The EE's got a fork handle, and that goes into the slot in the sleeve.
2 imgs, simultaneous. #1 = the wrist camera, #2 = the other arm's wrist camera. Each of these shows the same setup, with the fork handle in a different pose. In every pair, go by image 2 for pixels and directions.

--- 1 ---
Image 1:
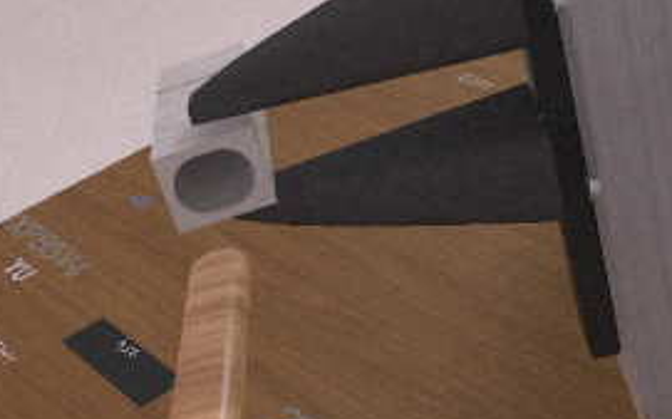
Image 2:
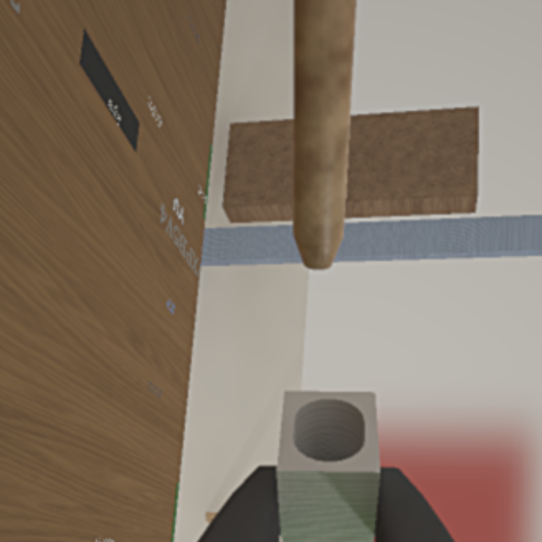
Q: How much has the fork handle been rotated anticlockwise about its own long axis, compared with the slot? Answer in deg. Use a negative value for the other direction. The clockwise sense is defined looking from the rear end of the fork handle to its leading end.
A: 0

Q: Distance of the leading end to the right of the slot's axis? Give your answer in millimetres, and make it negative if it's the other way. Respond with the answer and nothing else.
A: -1.8

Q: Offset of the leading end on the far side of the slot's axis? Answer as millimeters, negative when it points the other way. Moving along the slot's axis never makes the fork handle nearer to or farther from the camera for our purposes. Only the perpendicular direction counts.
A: -0.3

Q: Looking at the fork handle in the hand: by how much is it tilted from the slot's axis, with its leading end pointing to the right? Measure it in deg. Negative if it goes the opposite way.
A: -2

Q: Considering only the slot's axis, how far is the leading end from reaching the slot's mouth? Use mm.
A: 28.9 mm

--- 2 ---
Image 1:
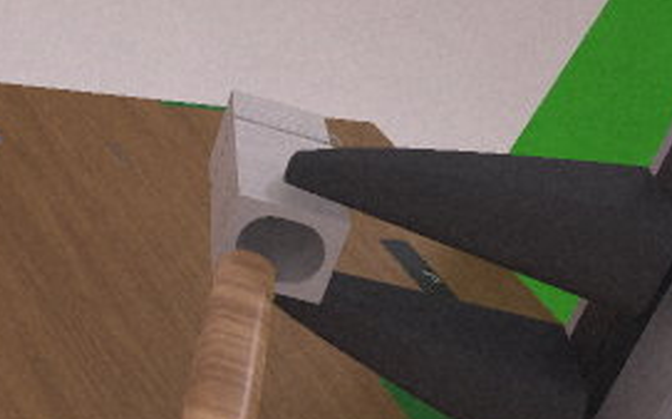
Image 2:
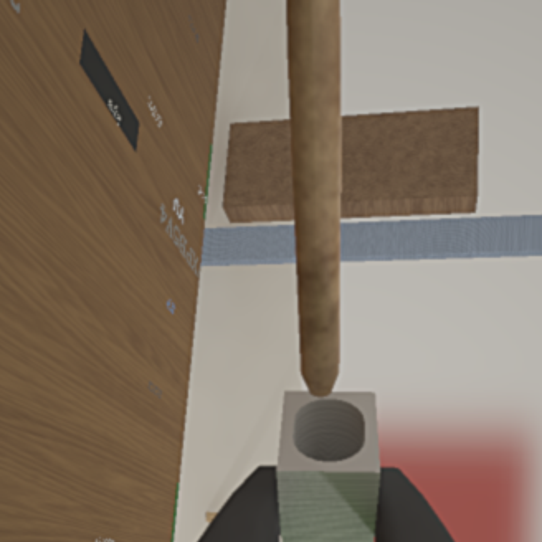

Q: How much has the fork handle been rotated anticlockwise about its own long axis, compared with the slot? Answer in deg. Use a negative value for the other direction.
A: -1

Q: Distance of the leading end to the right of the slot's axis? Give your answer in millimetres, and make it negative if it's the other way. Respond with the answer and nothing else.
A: -1.4

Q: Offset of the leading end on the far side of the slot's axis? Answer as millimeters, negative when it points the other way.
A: 5.4

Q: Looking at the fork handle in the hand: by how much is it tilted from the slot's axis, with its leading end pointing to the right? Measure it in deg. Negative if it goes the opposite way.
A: 1

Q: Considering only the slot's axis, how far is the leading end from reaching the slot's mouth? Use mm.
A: 4.2 mm

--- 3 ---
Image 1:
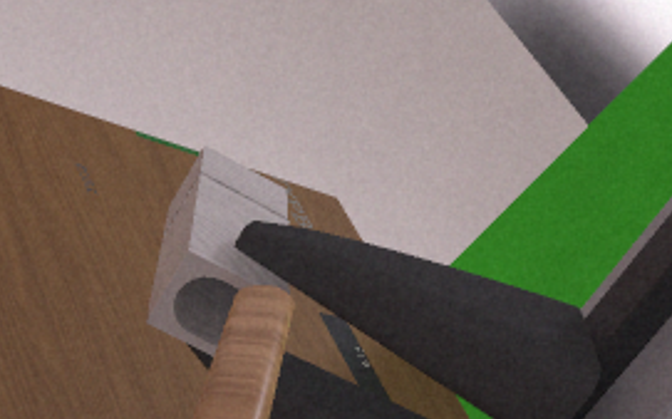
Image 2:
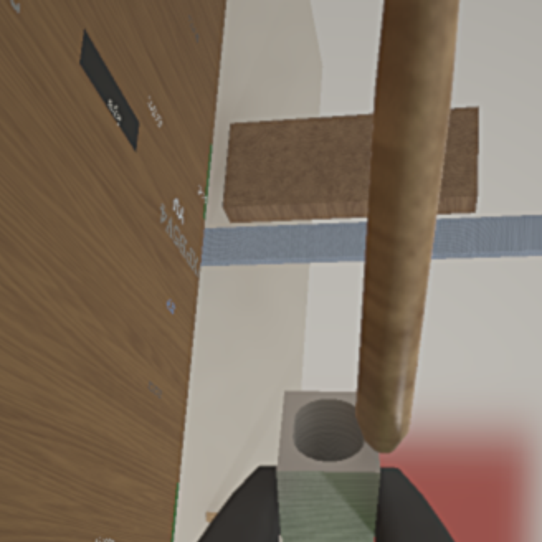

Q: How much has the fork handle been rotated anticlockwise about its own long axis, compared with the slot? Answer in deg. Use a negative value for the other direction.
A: 28

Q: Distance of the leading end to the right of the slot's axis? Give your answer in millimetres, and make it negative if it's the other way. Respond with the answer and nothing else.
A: 8.1

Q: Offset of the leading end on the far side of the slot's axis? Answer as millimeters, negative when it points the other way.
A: -4.8

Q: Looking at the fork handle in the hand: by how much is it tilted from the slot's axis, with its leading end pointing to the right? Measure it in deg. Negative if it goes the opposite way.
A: 0

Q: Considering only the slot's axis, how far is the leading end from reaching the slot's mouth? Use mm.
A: 1.8 mm

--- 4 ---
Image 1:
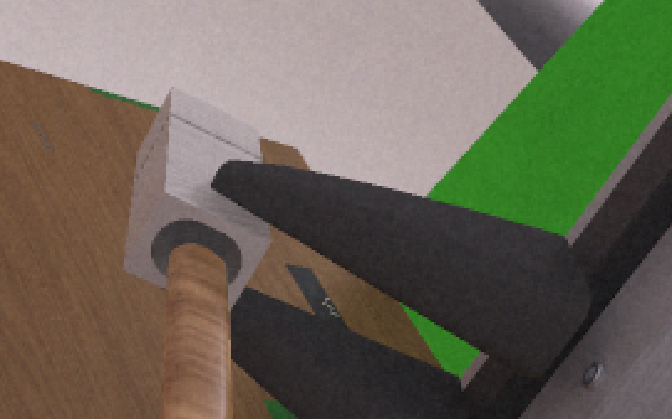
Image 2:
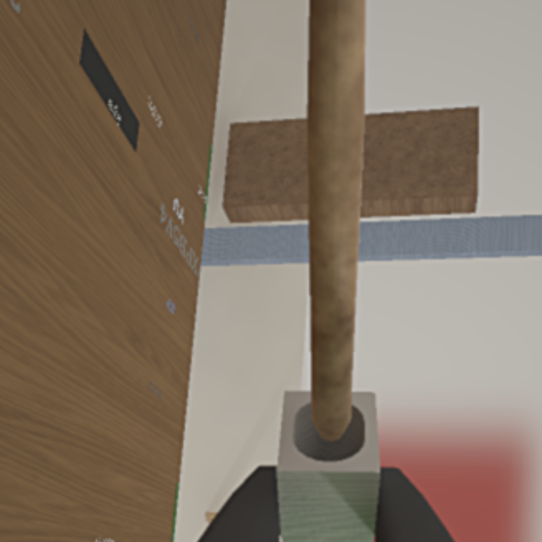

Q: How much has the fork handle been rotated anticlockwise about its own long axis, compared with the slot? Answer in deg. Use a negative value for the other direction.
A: 0

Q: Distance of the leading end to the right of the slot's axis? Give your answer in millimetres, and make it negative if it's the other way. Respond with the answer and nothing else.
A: 0.3

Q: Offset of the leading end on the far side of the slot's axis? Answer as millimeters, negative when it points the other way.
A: -0.1

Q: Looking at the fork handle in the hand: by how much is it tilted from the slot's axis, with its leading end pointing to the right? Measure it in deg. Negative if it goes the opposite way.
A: 0

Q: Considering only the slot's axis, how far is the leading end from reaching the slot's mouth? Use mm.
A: 0.2 mm

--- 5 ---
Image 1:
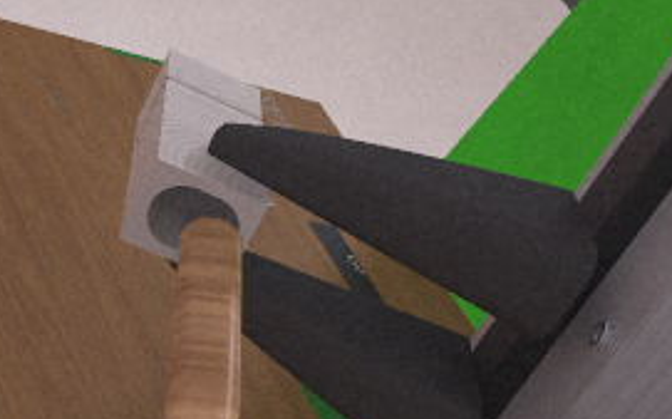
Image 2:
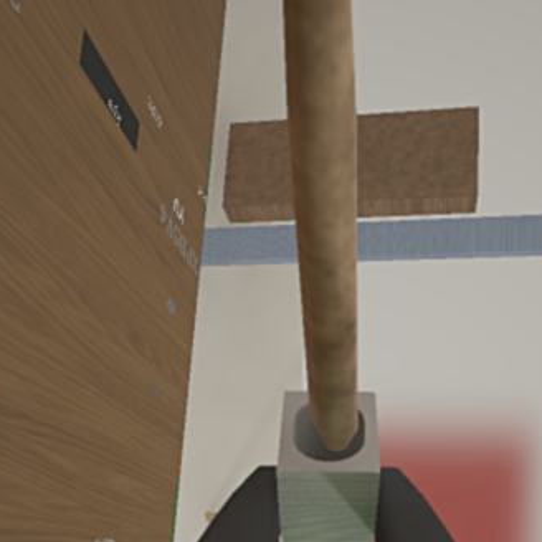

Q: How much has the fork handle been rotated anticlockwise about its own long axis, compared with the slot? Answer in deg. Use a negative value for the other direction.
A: 19

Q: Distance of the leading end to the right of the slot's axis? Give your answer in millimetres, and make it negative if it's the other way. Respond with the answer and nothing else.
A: 0.8

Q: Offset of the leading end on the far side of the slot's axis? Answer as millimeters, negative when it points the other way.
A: -3.0

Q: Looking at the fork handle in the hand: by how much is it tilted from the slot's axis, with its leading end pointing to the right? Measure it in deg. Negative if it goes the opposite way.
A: 3

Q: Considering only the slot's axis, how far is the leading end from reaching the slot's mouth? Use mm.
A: 0.6 mm

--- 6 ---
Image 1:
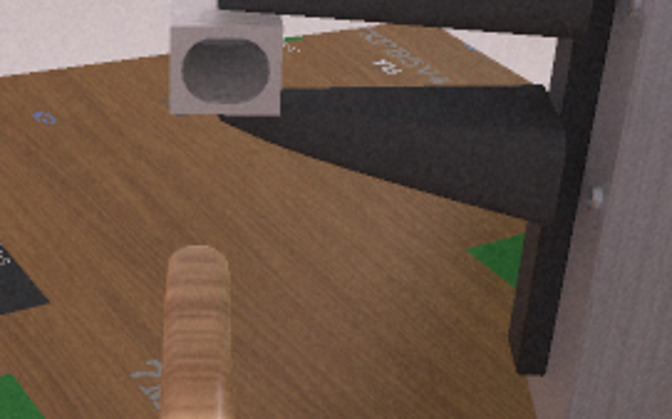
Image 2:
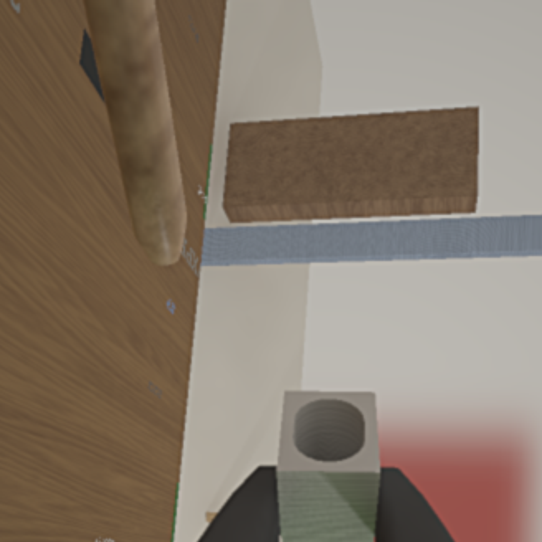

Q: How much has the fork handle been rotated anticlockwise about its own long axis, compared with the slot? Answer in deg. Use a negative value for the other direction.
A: 0

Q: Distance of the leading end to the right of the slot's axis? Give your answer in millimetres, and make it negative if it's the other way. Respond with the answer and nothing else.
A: -21.7

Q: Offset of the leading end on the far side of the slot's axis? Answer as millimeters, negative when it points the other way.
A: 7.8

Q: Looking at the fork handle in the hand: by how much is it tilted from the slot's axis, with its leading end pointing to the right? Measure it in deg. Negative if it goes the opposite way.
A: 0

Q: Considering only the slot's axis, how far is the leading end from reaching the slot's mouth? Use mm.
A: 26.8 mm
